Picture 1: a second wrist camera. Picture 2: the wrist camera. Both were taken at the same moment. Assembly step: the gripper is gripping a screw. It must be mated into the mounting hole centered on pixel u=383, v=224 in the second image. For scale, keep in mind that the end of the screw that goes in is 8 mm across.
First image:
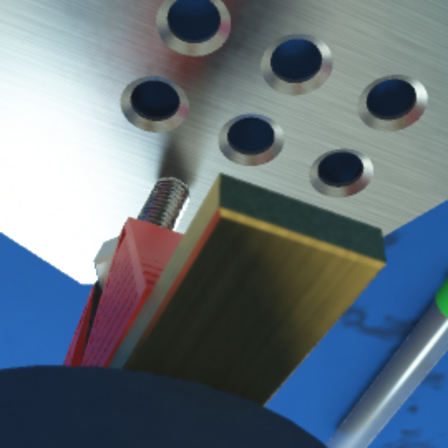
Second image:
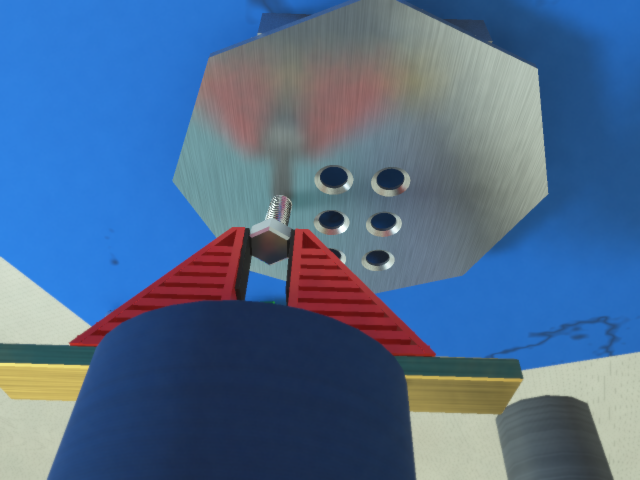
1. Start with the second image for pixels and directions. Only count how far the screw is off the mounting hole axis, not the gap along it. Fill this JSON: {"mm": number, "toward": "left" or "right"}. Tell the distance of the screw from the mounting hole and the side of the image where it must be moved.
{"mm": 37, "toward": "right"}

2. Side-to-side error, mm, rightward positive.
-37 mm

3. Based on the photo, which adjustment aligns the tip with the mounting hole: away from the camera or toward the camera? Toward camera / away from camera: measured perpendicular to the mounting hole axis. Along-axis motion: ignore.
Away

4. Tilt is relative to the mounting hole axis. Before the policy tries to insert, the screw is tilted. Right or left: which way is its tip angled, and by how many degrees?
Right, 2 degrees

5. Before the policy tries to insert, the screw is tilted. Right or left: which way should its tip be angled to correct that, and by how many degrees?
Left, 2 degrees

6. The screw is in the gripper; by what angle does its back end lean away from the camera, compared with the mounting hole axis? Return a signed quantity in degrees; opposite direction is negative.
-15

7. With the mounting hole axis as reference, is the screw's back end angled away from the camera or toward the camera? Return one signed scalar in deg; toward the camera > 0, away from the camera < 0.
15

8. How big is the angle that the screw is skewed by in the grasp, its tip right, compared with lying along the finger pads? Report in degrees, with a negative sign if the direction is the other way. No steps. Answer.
3
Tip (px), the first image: [172, 191]
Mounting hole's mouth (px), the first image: [296, 65]
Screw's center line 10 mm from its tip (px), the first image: [157, 221]
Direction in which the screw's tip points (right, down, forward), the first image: [0.28, -0.66, 0.70]
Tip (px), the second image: [281, 204]
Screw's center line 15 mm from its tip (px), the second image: [275, 226]
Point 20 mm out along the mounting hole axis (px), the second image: [387, 266]
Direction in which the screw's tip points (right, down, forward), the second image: [0.07, -0.53, 0.85]
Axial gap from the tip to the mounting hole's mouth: 0.001 m
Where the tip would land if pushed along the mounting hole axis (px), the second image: [281, 202]
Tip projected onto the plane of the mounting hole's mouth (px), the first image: [173, 187]
